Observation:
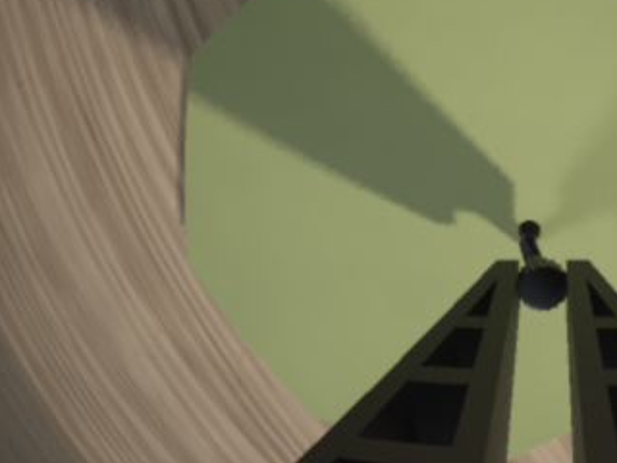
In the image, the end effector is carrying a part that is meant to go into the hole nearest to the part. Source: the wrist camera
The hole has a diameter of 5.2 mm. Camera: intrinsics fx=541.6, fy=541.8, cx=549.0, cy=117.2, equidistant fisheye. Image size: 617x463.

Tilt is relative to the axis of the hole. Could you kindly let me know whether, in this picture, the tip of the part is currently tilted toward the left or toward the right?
The tip is tilted toward the left.
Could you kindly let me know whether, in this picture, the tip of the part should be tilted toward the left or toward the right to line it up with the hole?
The tip should be tilted toward the right.
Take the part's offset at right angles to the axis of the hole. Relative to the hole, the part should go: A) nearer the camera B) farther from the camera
A
